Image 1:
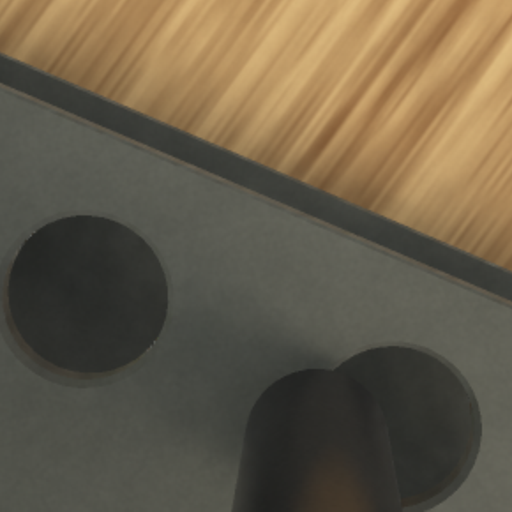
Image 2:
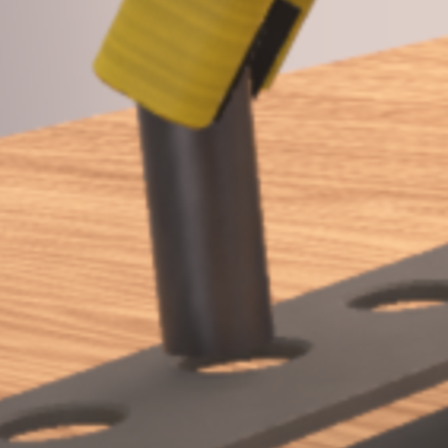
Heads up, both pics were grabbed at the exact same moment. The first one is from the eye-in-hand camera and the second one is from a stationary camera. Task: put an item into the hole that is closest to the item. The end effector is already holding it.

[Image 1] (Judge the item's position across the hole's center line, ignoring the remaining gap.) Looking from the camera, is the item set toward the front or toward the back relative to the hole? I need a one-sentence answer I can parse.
It is set toward the front.
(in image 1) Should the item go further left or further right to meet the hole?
right
